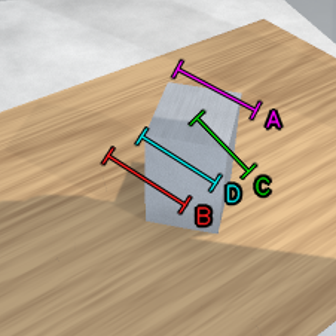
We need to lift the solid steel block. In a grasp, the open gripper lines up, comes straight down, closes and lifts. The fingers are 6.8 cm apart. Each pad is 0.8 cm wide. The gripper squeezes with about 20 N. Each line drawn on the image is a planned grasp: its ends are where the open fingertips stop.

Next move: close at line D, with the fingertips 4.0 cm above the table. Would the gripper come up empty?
Yes.
